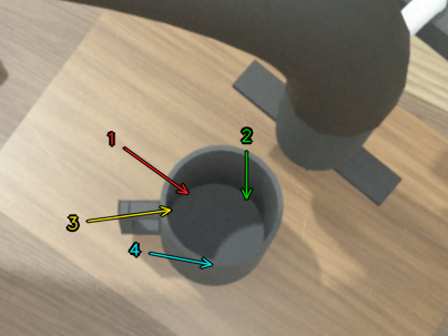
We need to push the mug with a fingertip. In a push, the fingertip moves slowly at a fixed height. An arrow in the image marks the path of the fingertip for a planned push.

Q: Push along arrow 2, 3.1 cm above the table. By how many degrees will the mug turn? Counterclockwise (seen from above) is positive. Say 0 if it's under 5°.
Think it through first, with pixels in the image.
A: The push goes from [246, 151] to [246, 198].
In the image, it goes mostly down.
The center of mass is at [208, 221].
The push's line passes right of the center of mass.
Pushing down, right of the center of mass, turns it clockwise.
Answer: -17
